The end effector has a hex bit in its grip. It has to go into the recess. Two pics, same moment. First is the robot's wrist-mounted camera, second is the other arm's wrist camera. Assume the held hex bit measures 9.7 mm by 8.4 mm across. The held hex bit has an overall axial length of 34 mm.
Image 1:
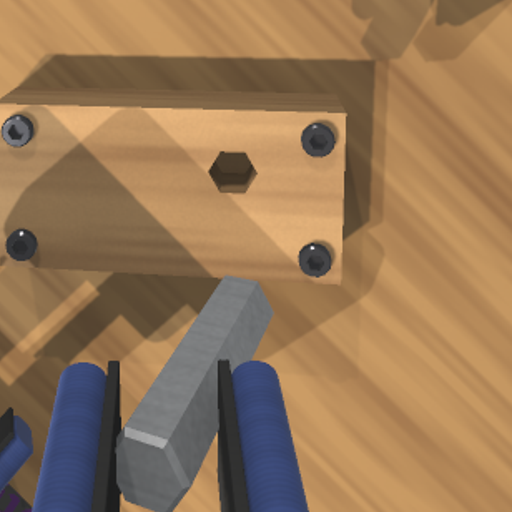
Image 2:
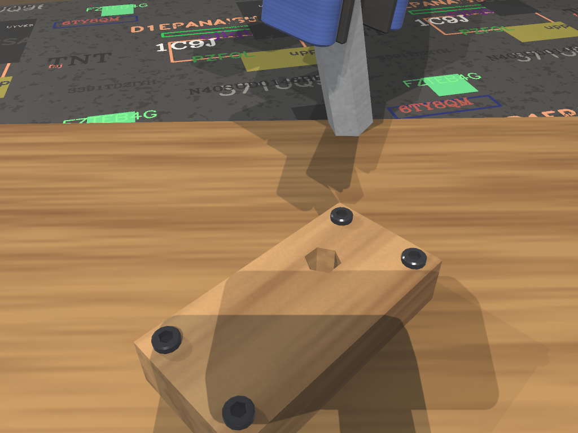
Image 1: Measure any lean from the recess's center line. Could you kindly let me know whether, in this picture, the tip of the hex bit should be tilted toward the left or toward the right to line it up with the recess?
The tip should be tilted toward the left.

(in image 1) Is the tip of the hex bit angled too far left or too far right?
Too far right

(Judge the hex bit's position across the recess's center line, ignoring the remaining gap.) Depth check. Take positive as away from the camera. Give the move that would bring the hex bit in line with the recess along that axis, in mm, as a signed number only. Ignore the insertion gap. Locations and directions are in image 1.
-4

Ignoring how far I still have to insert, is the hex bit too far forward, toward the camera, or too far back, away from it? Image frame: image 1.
It's too far back.

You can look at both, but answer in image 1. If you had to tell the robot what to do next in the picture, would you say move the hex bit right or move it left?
I'd say move it left.

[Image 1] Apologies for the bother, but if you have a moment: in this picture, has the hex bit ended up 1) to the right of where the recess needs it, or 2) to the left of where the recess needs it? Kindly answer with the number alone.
1
